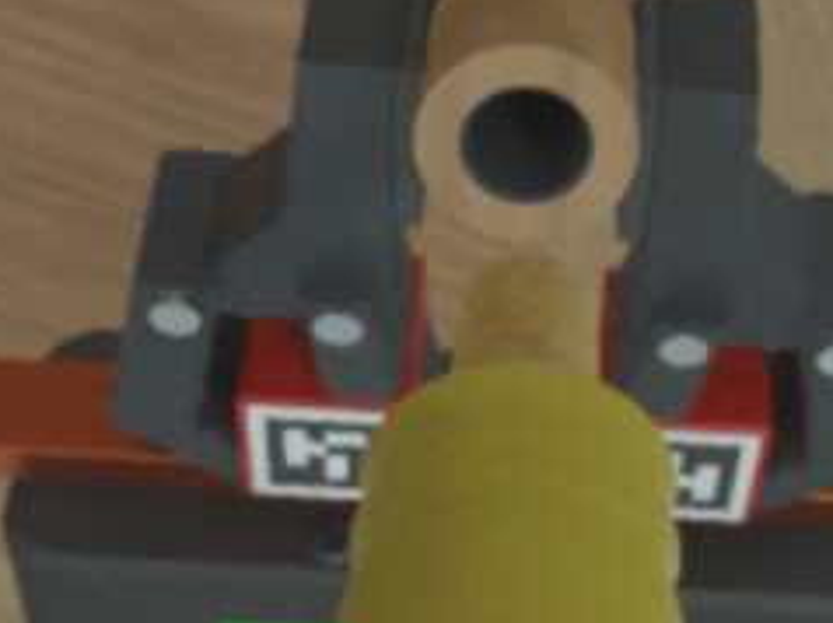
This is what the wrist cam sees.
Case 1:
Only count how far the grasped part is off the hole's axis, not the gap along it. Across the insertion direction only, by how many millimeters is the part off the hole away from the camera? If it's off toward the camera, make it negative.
-1.5 mm
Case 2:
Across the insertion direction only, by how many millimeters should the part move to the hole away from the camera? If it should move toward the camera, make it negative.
+1.5 mm
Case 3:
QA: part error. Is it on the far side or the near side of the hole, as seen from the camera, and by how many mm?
Near side, 1.5 mm
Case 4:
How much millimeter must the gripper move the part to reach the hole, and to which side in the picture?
0.8 mm to the left
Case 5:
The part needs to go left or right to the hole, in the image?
Left
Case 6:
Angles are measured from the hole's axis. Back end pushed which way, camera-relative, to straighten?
Toward the camera.
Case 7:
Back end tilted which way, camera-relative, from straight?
Away from the camera.
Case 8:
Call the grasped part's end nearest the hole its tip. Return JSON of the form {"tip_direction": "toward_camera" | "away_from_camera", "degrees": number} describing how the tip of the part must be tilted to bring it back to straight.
{"tip_direction": "away_from_camera", "degrees": 4}
